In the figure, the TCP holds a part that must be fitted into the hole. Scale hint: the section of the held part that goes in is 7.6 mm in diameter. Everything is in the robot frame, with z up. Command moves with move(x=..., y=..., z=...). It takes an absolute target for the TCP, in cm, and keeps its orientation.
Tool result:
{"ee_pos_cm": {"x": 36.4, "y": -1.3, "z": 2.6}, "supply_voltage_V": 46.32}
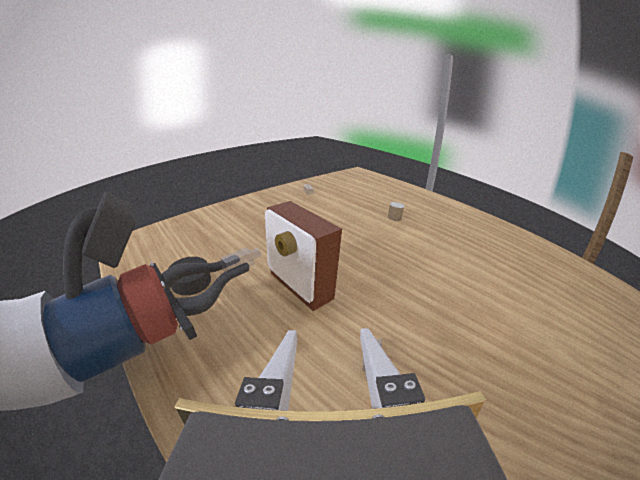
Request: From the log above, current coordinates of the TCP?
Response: {"x": 36.4, "y": -1.3, "z": 2.6}
